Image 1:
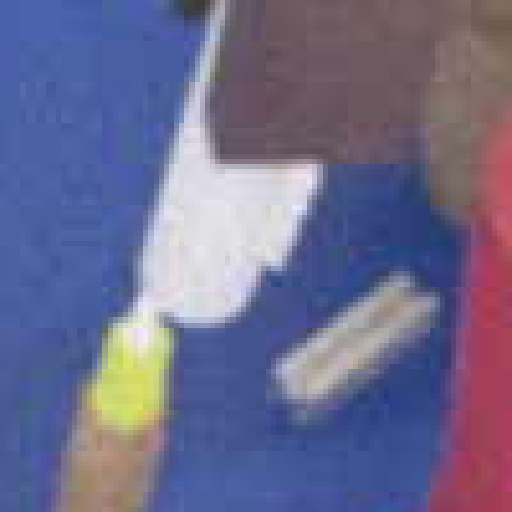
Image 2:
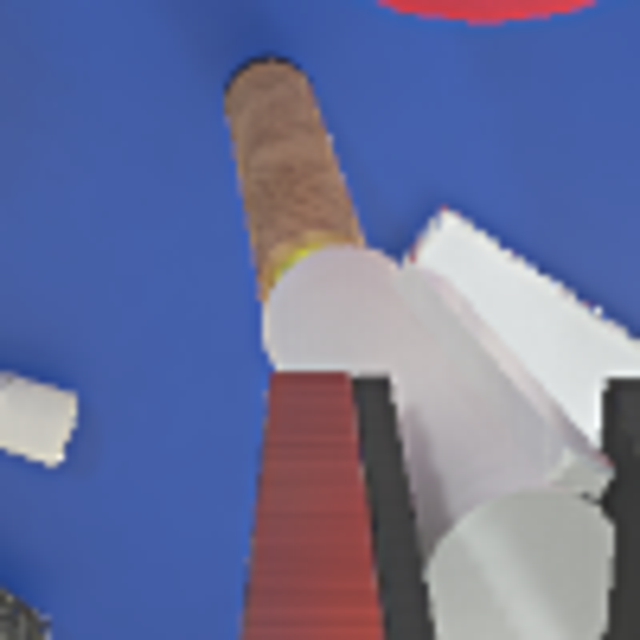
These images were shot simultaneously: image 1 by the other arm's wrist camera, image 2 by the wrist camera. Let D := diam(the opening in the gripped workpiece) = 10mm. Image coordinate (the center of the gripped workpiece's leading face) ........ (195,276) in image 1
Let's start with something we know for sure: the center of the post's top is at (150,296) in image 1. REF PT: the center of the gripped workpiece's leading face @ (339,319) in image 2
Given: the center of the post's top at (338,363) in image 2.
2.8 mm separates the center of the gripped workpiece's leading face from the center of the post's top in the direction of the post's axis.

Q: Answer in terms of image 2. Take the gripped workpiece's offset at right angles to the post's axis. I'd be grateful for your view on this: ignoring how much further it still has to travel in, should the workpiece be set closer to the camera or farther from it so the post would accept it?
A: farther
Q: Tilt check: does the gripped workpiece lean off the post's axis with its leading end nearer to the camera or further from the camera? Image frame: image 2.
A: Nearer
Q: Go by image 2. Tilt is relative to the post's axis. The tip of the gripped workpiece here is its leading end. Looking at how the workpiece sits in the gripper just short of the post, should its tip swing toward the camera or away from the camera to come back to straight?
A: Its tip should swing 3° away from the camera.
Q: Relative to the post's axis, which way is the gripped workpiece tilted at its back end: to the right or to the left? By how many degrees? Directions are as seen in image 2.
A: Right, 8°
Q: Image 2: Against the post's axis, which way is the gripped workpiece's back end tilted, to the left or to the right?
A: Right
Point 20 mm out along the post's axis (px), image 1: (178,178)
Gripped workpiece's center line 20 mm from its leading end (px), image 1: (229,176)
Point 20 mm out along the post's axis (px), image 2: (363,455)
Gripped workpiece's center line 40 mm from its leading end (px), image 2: (479,522)
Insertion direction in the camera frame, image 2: [-0.06, -0.40, 0.92]
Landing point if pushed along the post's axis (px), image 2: (336,308)
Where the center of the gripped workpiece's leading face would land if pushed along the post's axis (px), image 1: (191,292)
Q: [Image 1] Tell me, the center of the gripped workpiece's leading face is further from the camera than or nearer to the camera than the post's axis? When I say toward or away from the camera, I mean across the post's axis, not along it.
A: Further
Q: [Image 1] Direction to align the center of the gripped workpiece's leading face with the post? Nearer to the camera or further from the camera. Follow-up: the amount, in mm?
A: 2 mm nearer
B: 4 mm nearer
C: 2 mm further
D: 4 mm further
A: A
